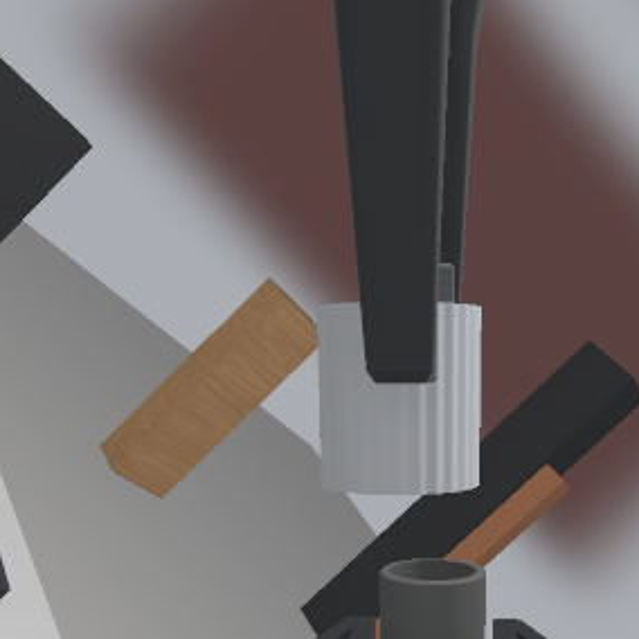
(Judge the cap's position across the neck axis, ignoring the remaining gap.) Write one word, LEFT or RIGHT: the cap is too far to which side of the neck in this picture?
LEFT

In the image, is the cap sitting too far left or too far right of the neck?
Left
